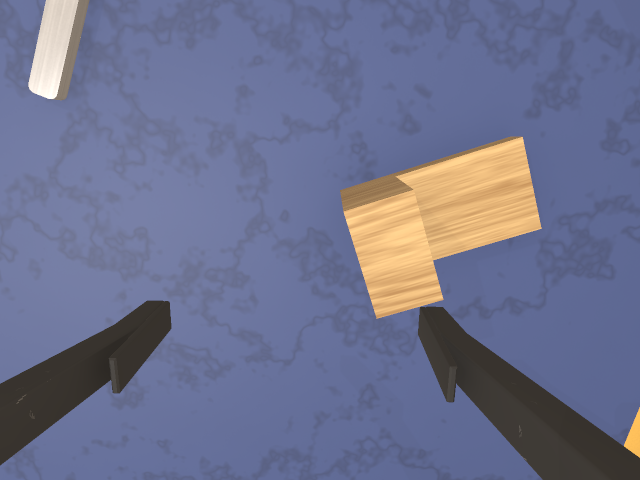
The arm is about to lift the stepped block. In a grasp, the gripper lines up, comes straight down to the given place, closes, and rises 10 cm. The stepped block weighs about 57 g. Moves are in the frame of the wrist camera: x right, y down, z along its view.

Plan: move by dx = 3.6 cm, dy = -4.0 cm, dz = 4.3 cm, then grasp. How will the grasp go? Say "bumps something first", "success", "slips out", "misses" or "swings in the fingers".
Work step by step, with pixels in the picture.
Open fingertips: (295, 199) and (483, 202)
Their height above the table: 3.5 cm
Way in: clear.
The fingers overlap it by 2.2 cm from their tips.
Width at the pads: 2.8 cm
Once gripped, the pads press on it about 10° from head-on.
Weight: about 57 g
Center of mass: (412, 225), 2.3 cm horizontally from the middle of where it's gripped
The pads can hold that.
Answer: success
